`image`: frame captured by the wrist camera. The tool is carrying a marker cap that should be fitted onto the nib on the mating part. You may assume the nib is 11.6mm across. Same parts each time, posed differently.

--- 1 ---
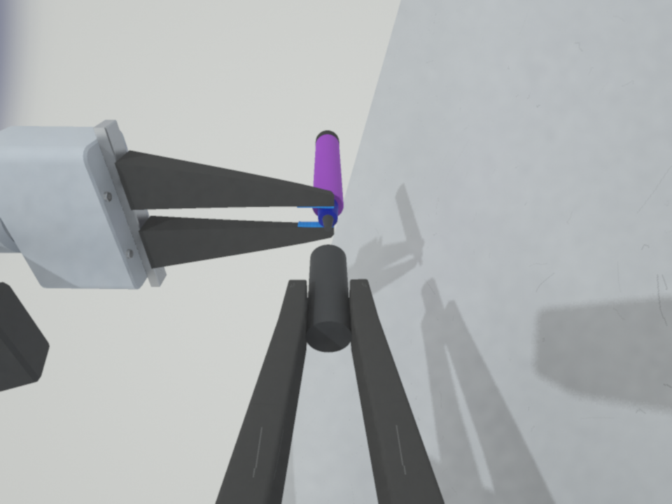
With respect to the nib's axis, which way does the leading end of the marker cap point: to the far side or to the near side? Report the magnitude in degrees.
0.0°

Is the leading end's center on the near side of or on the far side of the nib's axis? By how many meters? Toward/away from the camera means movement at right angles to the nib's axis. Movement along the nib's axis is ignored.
0.0000 m

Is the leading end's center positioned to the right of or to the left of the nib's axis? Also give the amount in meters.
0.0000 m
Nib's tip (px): [328, 228]
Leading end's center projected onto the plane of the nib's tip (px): [328, 228]
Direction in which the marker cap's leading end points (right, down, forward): [-0.02, -0.59, 0.81]
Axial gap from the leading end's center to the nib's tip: 0.0251 m

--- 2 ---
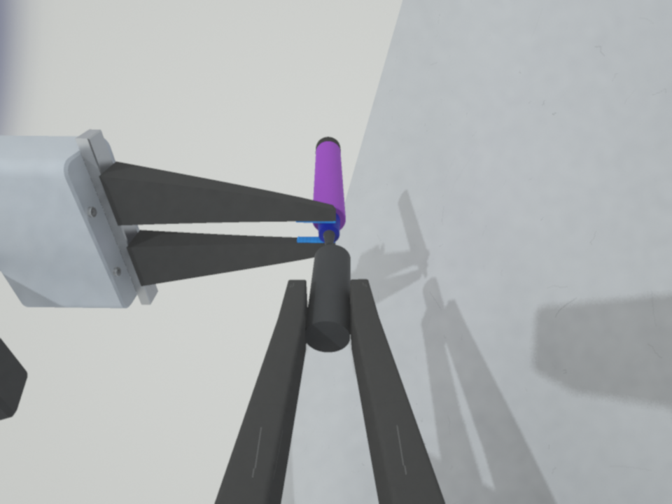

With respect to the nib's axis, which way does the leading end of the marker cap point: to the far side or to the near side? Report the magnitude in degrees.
Far side, 0.1°

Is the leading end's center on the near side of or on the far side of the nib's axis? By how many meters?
Far side, 0.0008 m

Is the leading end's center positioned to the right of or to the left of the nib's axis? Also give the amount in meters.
Right, 0.0014 m
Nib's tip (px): [329, 245]
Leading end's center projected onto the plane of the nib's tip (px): [332, 246]
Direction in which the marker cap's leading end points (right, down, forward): [0.03, -0.59, 0.81]
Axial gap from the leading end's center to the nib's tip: 0.0093 m

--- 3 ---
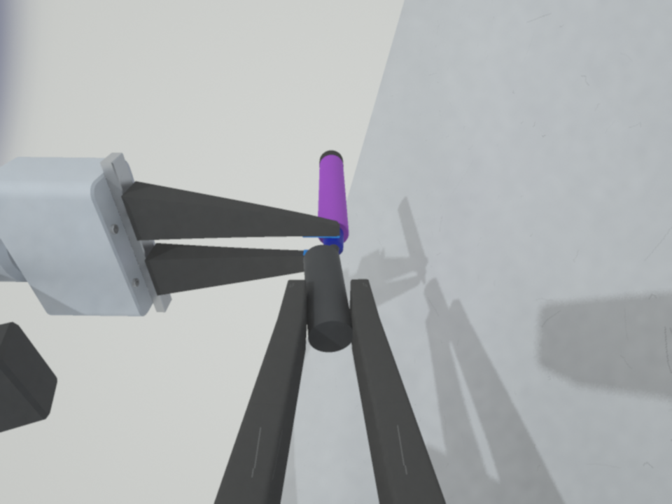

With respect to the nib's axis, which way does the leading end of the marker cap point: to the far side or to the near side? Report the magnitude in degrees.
Far side, 0.5°

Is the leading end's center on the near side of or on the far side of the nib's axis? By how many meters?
Near side, 0.0128 m

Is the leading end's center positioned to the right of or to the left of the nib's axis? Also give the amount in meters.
Left, 0.0058 m
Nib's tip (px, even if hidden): [333, 259]
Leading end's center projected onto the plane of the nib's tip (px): [322, 238]
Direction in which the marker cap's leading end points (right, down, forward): [-0.10, -0.59, 0.80]
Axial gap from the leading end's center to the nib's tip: 0.0164 m

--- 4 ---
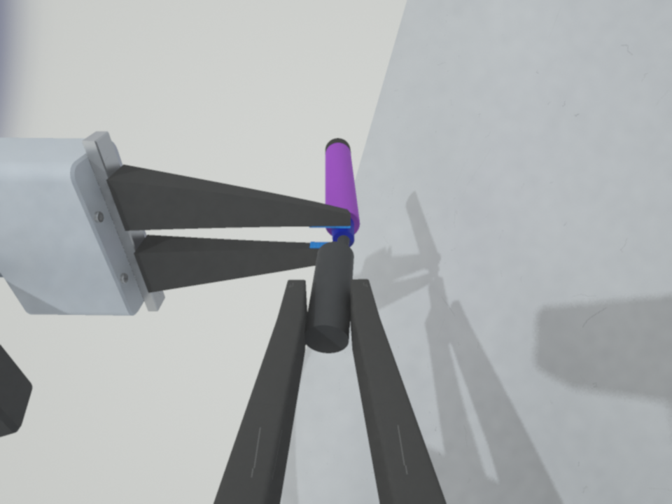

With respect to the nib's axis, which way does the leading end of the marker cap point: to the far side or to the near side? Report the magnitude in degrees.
Near side, 4.1°

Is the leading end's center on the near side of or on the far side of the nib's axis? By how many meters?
Far side, 0.0001 m

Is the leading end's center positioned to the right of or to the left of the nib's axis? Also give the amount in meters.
Left, 0.0039 m
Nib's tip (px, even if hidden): [344, 251]
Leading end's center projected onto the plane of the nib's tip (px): [335, 252]
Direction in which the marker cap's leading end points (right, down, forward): [0.08, -0.65, 0.76]
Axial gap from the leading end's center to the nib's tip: 0.0025 m

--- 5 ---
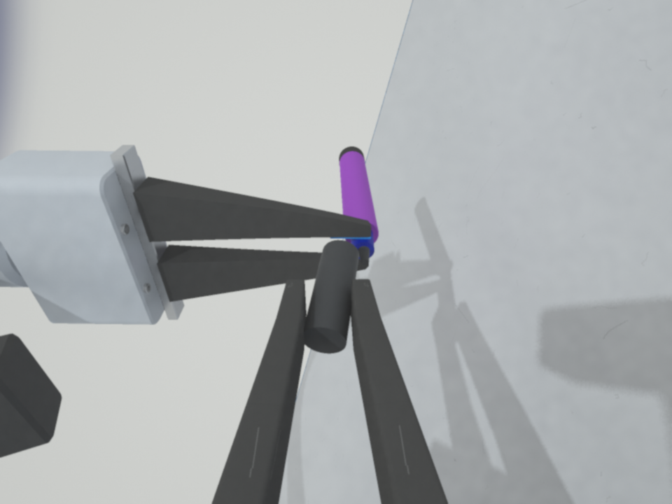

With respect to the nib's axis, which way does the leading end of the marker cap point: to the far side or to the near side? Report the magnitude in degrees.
Near side, 6.4°

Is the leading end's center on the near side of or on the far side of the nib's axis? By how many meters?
Near side, 0.0078 m

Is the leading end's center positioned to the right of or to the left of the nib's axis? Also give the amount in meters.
Left, 0.0106 m
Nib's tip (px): [365, 262]
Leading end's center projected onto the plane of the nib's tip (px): [340, 250]
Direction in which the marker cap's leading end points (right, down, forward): [0.14, -0.68, 0.72]
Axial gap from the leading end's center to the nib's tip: 0.0018 m

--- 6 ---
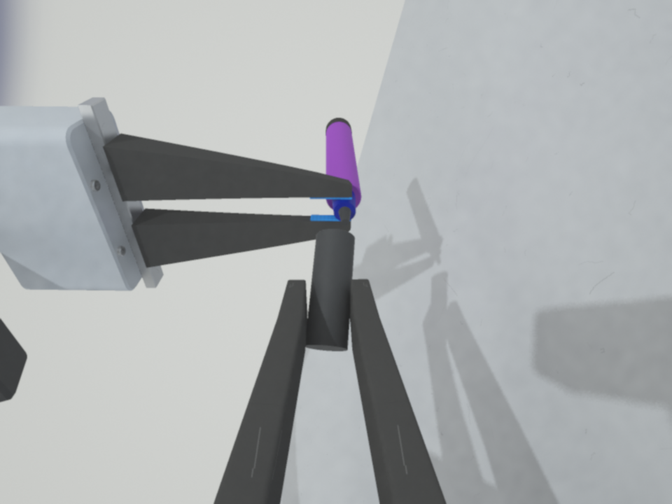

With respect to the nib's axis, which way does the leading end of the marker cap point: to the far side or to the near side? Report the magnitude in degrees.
Near side, 32.6°

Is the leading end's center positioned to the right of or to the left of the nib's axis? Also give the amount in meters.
Left, 0.0046 m
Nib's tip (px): [345, 222]
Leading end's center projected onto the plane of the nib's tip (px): [335, 222]
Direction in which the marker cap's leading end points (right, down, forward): [0.08, -0.93, 0.36]
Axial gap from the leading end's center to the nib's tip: 0.0112 m

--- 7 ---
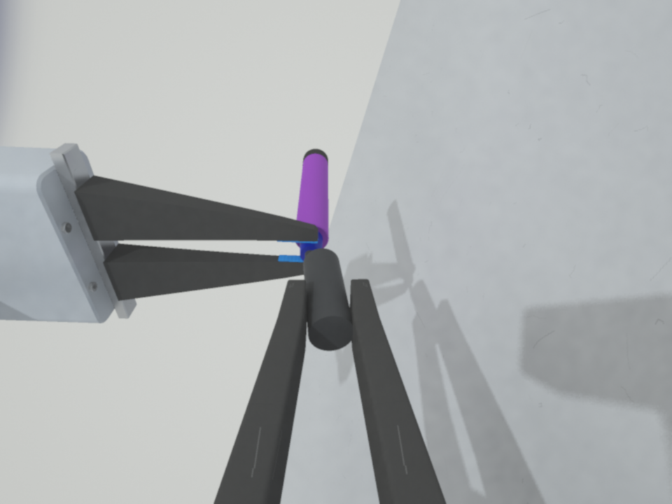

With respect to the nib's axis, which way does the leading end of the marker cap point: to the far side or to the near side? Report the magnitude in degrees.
Far side, 5.7°

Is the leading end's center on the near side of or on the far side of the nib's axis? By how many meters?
Near side, 0.0036 m

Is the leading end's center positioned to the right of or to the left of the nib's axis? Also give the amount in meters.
Right, 0.0051 m
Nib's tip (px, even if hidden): [310, 266]
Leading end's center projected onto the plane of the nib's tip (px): [321, 260]
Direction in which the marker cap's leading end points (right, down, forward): [-0.11, -0.51, 0.85]
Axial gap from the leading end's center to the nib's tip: 0.0019 m

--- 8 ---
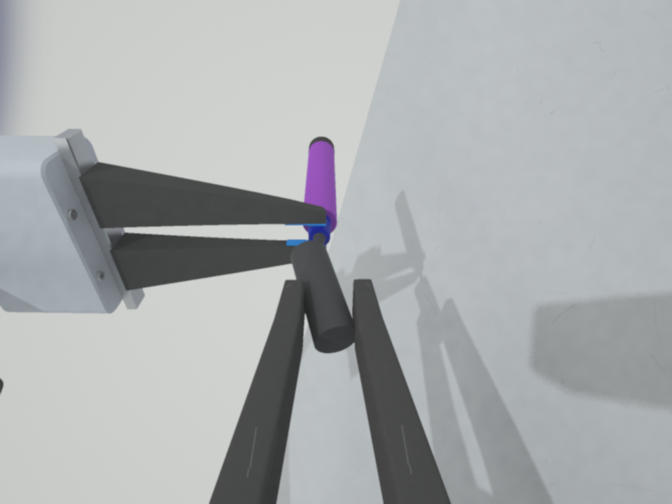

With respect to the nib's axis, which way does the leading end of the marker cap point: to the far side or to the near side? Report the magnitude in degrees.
Near side, 6.7°

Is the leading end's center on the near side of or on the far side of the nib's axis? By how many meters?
0.0000 m

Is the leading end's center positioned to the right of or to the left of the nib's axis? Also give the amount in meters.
Left, 0.0045 m
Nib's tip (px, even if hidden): [318, 249]
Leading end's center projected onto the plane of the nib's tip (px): [309, 248]
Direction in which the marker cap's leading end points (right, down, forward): [-0.26, -0.67, 0.69]
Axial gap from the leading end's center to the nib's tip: 0.0041 m
